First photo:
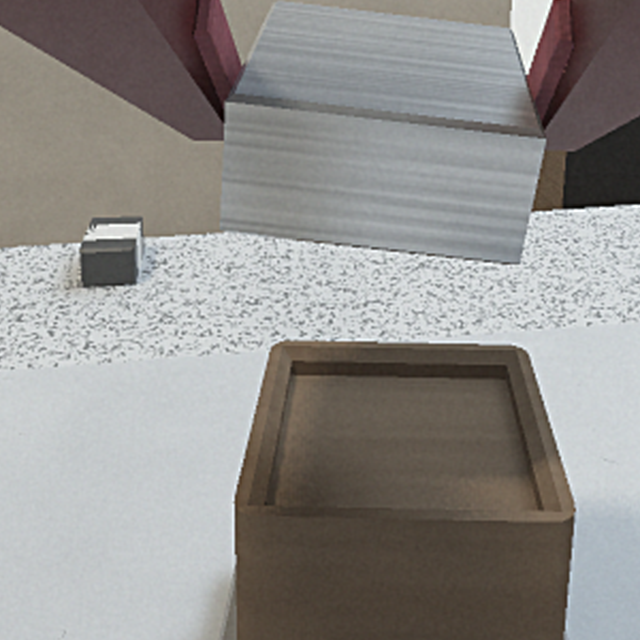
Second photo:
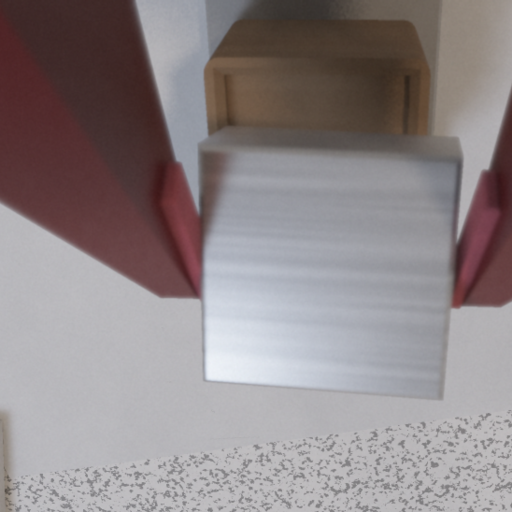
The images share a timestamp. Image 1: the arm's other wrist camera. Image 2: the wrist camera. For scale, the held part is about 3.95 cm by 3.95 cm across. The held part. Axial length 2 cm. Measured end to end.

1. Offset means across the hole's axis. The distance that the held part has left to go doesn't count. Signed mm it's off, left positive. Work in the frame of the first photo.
5.2 mm
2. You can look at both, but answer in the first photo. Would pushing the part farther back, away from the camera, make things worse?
No
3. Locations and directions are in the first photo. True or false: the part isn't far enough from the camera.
True
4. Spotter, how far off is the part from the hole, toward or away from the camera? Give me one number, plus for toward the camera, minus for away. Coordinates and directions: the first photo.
+1.7 mm
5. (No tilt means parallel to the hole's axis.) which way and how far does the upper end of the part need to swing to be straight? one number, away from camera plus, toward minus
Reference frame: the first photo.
+10°
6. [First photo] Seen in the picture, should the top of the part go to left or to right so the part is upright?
left
